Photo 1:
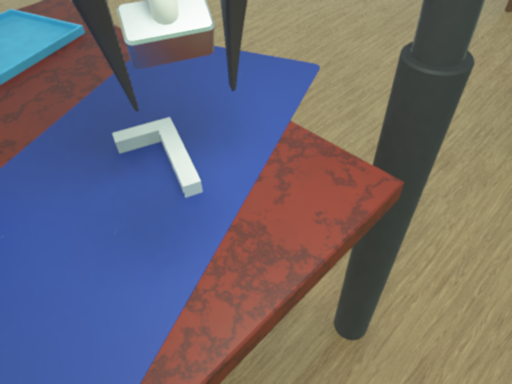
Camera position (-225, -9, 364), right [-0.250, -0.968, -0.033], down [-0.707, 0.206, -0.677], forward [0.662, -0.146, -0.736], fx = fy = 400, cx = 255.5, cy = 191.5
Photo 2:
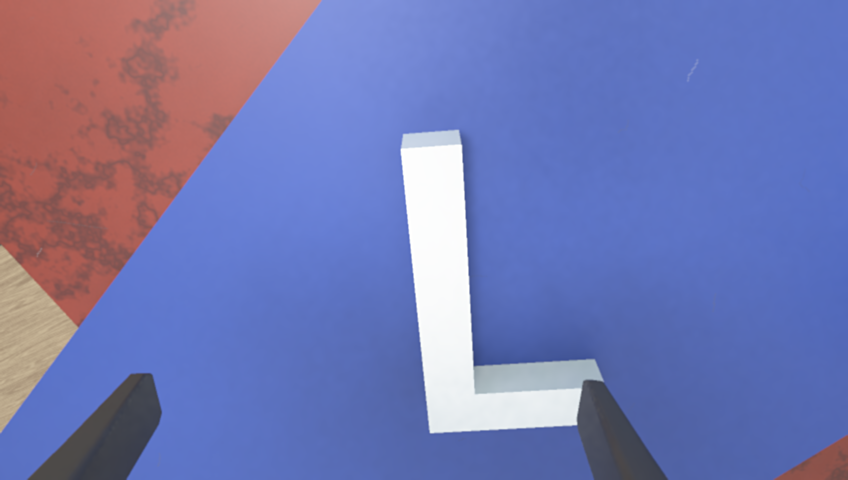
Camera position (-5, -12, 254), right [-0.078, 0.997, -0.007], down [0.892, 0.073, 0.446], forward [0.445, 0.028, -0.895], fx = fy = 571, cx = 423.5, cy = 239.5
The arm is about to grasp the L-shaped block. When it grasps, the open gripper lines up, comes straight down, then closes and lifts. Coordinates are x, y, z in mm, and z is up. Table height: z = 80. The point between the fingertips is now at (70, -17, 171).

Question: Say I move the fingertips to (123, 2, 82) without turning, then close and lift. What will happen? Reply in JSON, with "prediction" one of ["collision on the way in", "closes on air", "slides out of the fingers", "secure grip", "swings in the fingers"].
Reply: {"prediction": "secure grip"}

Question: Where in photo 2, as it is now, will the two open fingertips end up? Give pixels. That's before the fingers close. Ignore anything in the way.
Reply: (331, 342) and (546, 346)

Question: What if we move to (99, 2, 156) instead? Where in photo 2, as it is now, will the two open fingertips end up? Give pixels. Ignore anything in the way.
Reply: (283, 451) and (620, 456)

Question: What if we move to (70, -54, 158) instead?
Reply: (8, 337) and (390, 343)

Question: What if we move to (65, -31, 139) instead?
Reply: (155, 278) and (493, 283)
